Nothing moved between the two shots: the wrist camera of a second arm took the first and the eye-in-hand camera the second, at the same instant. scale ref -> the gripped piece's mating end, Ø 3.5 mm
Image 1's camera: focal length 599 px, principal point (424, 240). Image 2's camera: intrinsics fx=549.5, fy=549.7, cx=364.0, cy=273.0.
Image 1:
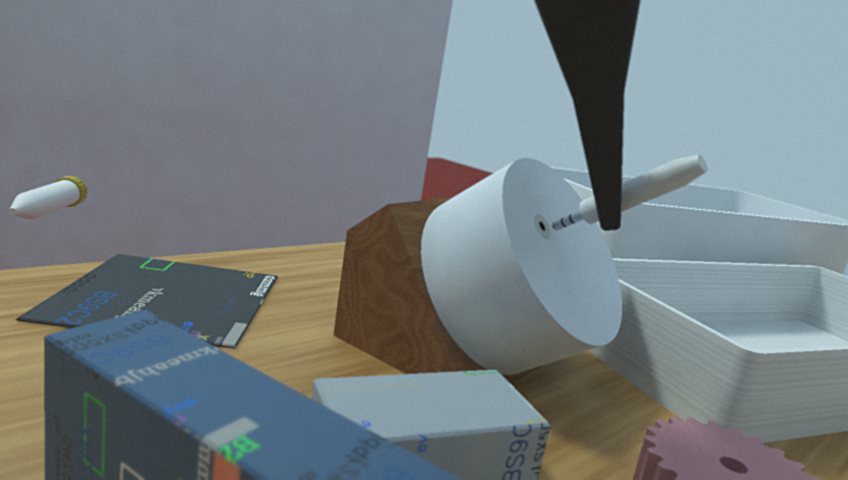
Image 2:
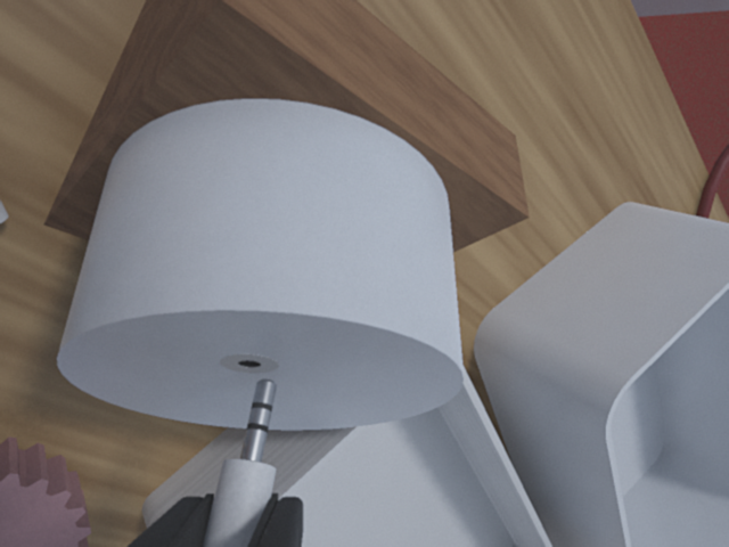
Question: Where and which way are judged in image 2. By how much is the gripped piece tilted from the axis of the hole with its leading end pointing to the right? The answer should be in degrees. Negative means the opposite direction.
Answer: 6.9

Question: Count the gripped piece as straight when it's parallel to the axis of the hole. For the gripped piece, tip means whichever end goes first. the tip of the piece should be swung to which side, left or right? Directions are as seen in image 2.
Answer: left

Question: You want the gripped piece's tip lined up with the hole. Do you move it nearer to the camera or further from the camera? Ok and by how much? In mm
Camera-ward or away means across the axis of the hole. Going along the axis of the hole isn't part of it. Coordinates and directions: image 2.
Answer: Nearer, 3.8 mm

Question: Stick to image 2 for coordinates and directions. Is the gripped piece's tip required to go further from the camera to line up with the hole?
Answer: No
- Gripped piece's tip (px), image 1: (553, 226)
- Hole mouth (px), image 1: (542, 226)
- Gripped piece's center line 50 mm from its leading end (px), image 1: (689, 168)
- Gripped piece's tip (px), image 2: (267, 381)
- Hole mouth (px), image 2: (249, 363)
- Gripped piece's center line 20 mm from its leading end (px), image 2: (241, 505)
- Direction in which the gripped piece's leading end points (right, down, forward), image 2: [0.12, -0.86, 0.49]
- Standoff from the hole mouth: 1.7 mm
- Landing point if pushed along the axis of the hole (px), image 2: (268, 371)
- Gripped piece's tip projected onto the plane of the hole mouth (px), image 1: (550, 228)

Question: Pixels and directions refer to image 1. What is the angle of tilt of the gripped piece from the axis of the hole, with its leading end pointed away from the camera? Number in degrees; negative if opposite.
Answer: 6.4

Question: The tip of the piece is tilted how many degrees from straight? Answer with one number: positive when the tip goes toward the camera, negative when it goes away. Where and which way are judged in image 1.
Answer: -6.4°
